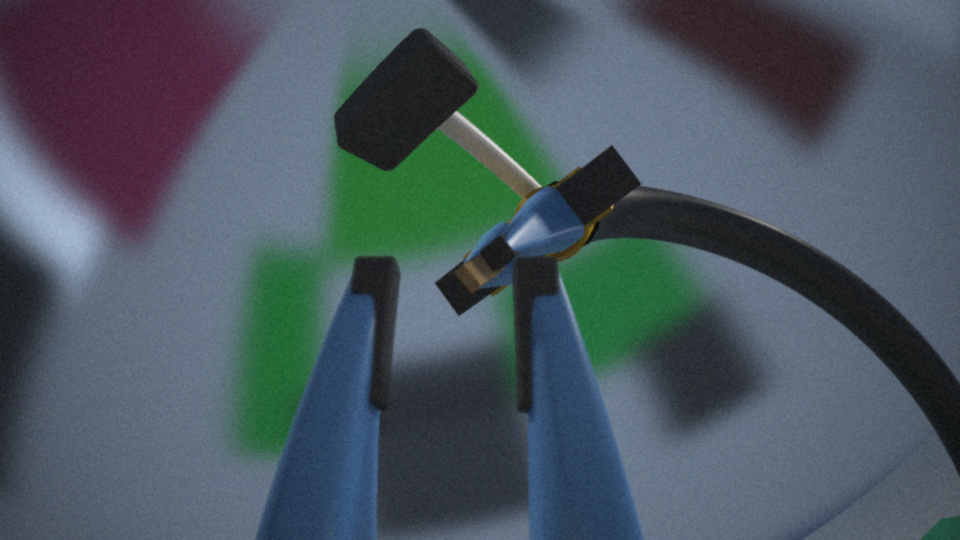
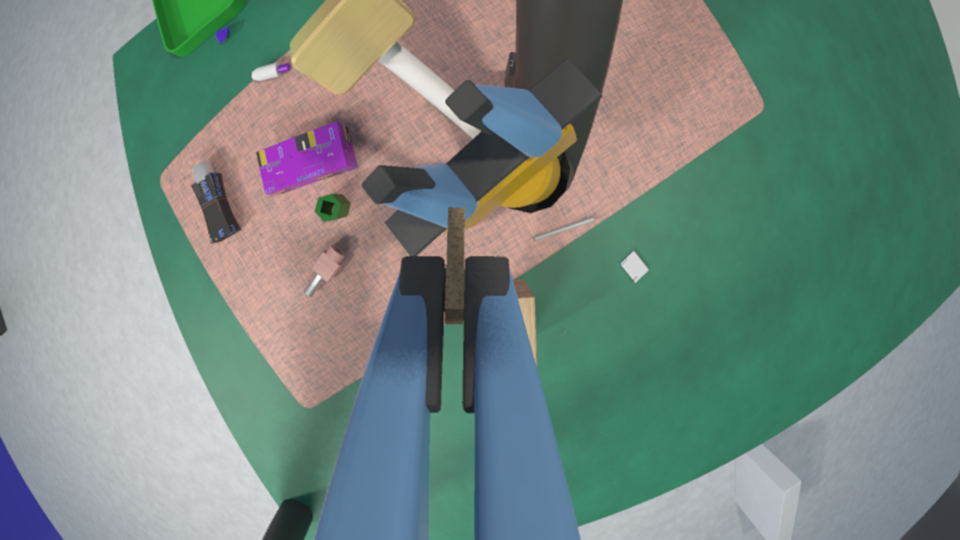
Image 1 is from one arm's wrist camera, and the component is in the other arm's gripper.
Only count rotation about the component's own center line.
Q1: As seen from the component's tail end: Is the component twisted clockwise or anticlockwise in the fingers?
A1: clockwise
